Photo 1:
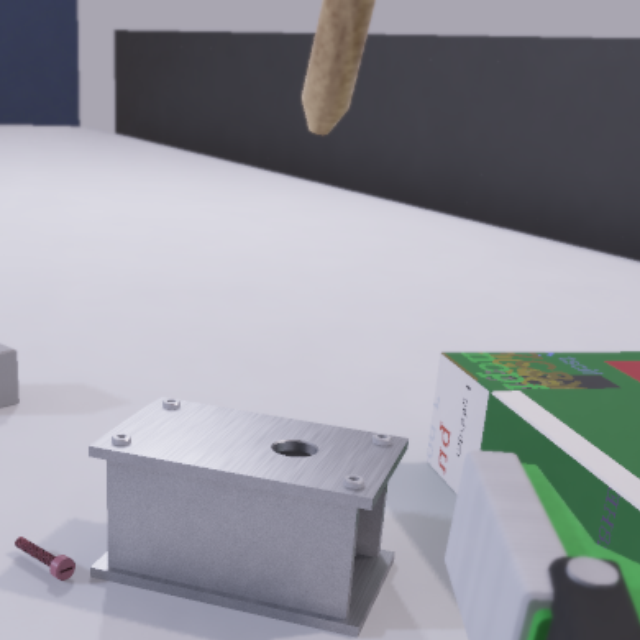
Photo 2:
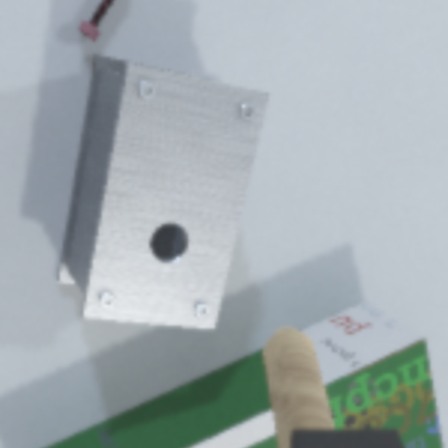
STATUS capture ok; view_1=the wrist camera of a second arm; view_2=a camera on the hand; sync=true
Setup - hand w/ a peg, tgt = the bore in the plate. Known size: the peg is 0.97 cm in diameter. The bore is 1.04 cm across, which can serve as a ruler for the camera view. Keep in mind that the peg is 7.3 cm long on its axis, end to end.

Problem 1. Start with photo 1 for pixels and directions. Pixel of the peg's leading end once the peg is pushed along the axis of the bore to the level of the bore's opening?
(295, 448)
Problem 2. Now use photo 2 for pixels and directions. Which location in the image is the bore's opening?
(169, 242)
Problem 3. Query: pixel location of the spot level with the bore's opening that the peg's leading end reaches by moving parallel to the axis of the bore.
(169, 243)
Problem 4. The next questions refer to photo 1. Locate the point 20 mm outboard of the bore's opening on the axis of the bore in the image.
(300, 364)
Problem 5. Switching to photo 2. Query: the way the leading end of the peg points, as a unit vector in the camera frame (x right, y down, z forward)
[0.00, -0.55, 0.83]
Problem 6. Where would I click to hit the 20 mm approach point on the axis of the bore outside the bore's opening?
(195, 263)
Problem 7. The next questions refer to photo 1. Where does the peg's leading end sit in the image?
(318, 130)
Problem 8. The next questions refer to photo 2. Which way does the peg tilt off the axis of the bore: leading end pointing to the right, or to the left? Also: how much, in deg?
right, 19 degrees
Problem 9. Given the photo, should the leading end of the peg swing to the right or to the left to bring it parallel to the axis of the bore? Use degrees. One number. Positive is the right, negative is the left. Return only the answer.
-19
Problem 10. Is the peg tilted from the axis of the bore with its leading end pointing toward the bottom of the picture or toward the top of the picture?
up
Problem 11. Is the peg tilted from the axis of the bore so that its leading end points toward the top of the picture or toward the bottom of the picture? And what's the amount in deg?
up, 10 degrees
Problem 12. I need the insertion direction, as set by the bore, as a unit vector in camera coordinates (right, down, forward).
[-0.34, -0.38, 0.86]
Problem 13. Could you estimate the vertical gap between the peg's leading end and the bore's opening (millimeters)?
69.6 mm
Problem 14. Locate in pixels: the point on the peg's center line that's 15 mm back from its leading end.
(294, 379)
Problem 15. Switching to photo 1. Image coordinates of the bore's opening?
(294, 448)
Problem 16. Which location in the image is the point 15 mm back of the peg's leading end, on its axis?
(336, 56)
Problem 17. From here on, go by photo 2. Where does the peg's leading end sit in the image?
(285, 335)
